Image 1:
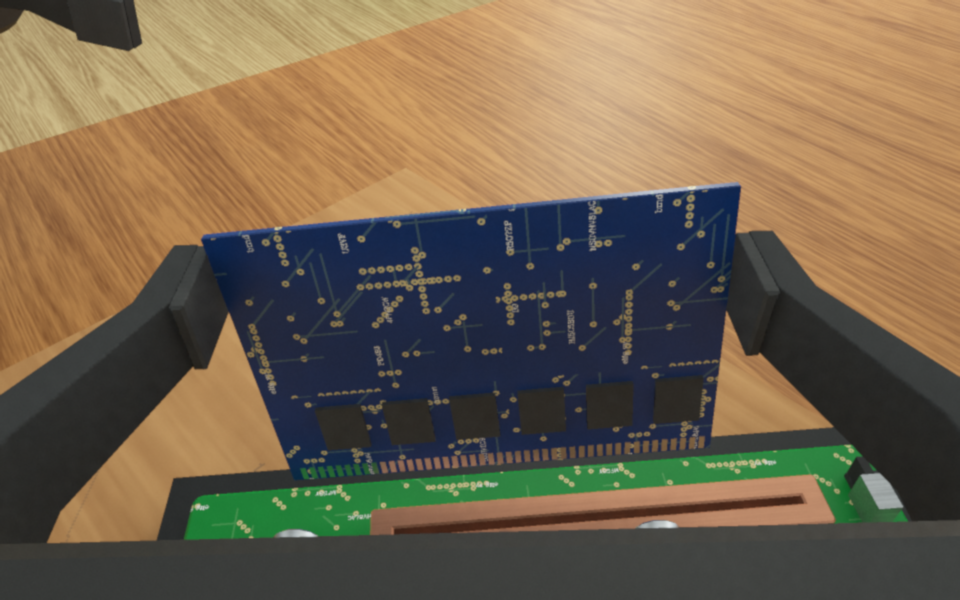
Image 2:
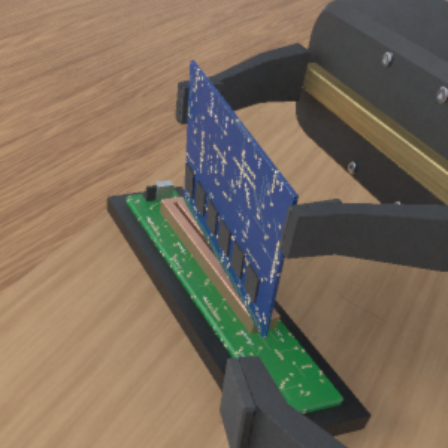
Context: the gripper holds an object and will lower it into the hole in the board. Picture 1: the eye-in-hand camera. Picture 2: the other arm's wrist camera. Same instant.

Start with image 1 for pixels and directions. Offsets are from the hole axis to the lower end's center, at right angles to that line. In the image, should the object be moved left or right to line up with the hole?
Right

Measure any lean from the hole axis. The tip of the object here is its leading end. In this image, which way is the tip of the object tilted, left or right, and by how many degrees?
Right, 6 degrees

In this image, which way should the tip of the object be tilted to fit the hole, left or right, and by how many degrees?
Left, 6 degrees

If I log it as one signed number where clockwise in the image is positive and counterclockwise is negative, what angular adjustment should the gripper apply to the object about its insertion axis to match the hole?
-4°

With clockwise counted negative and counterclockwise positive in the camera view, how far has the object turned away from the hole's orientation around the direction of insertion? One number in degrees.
-4°

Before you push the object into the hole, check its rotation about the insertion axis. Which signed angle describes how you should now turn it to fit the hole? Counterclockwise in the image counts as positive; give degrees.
+4°

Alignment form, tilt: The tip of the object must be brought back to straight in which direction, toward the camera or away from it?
The tip must be brought back 7° away from the camera.

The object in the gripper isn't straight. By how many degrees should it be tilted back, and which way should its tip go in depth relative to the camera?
7°, tip away from the camera

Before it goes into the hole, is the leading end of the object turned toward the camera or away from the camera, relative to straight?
toward

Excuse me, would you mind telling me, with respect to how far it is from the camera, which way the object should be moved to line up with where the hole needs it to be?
Nearer the camera
